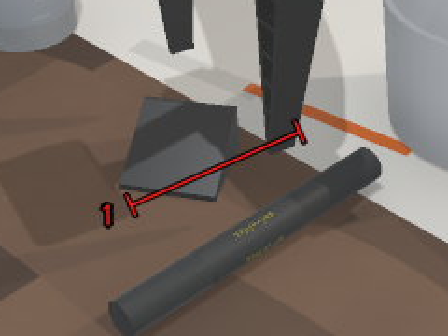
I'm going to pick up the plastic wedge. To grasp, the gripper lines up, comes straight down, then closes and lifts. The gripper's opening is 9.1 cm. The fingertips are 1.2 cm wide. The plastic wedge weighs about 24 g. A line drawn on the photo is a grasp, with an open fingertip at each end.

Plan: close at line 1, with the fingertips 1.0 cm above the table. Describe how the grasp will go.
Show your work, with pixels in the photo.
Open fingertips: (130, 205) and (299, 131)
Way in: clear.
The fingers overlap it by 0.4 cm from their tips.
They meet a corner or a slope.
That's too steep for friction to hold.
Answer: It slips out of the fingers as they lift.
